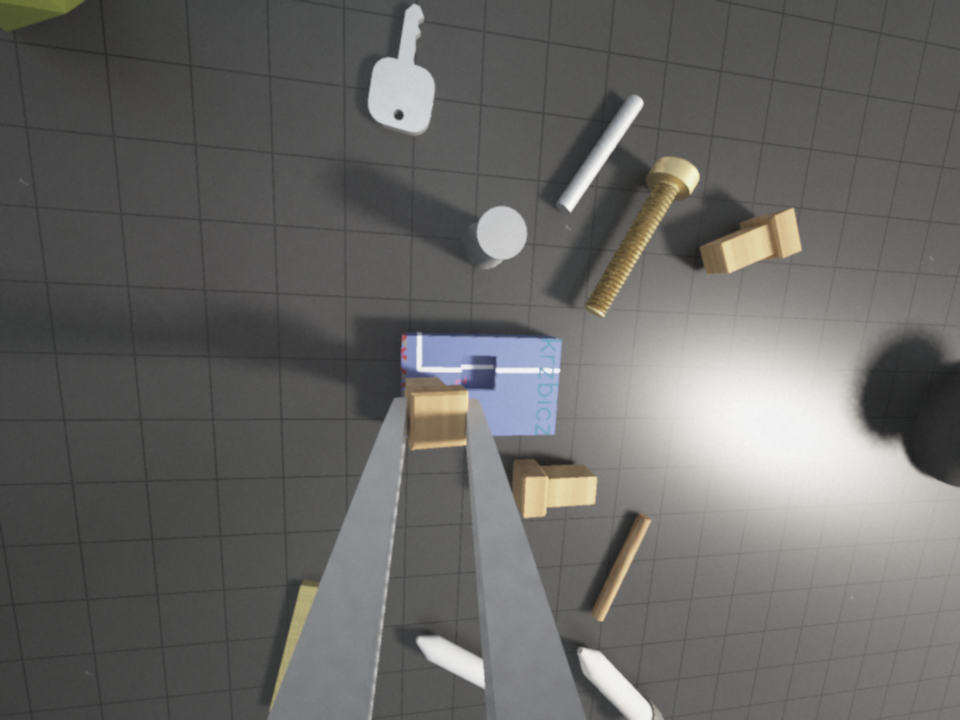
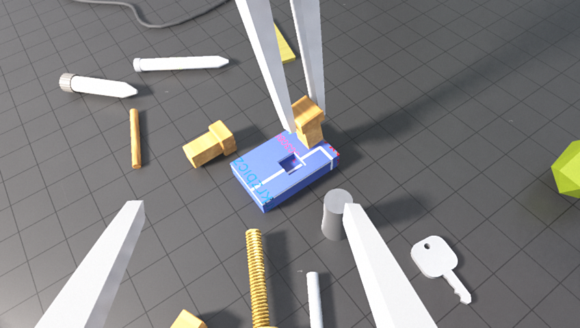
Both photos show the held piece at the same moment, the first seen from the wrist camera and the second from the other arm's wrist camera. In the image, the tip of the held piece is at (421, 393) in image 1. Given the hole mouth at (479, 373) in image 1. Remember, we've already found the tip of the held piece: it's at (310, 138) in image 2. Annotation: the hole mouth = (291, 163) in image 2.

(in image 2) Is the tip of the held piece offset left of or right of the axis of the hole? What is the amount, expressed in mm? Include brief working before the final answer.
Tip at (310, 138), hole at (291, 163)
Gap along the axis ≈ 1.1 mm
Pushed straight in, it lands at (310, 139)
Its miss has a component of 20.7 px right
Scale that way ≈ 1.41 px/mm
Offset = 20.7 / 1.41 = 14.7 mm
So: right, 14.7 mm
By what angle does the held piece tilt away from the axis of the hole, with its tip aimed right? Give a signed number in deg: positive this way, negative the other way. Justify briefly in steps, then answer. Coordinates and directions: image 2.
Tip at (310, 138)
30 mm back along its center line: (304, 114)
If it were straight, that would be at (309, 110)
The difference has a component of 5.8 px left
At about 1.52 px/mm, that's 5.8 / 1.52 = 3.8 mm
Its tail end leans asin(3.8 / 30) = 7° that way, so its tip points right
So: 7
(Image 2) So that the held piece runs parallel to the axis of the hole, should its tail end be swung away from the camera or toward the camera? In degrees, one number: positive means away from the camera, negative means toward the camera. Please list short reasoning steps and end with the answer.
If it were straight, the held piece would be seen about 39° from end-on
It's seen about 34° from end-on
Its tail end leans 39 - 34 = 5° toward the camera, so its tip points away from the camera
So: 5
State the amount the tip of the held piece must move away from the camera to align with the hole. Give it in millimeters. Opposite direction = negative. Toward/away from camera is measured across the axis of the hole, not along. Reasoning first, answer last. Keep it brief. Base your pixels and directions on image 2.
Image 2: tip at (310, 138), hole at (291, 163)
Image 1: tip at (421, 393), hole at (479, 373)
Let g be the gap along the axis, d the offset away from image 2's camera, and s the offset to the right in image 2
s ≈ 14.7 mm
In image 2 it looks 16.0 mm out along the axis: 0.58 g + 0.82 d - 0.04 s = 16.0
In image 1 it looks -23.0 mm across the axis (right is positive): -0.96 d - 0.29 s = -23.0
Solving: g = 1.0 mm, d = 19.5 mm
So: -19.5
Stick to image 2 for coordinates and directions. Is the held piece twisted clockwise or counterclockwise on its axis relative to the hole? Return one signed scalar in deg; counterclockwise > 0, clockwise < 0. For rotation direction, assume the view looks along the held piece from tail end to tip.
0
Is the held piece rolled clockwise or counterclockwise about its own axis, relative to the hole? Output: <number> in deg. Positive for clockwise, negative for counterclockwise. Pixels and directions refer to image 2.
0
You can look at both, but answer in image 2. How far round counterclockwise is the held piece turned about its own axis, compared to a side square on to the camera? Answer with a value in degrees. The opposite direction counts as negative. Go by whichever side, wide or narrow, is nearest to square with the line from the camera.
26
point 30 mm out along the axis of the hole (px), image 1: (493, 391)
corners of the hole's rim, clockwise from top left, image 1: (461, 355), (497, 355), (495, 390), (460, 390)
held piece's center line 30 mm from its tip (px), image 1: (437, 416)
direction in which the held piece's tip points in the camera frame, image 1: [-0.31, -0.17, 0.94]
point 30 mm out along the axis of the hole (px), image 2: (288, 136)
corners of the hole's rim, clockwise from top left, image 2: (277, 161), (293, 151), (306, 164), (289, 175)
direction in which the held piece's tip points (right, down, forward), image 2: [0.19, 0.49, 0.85]
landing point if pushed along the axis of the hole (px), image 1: (421, 392)
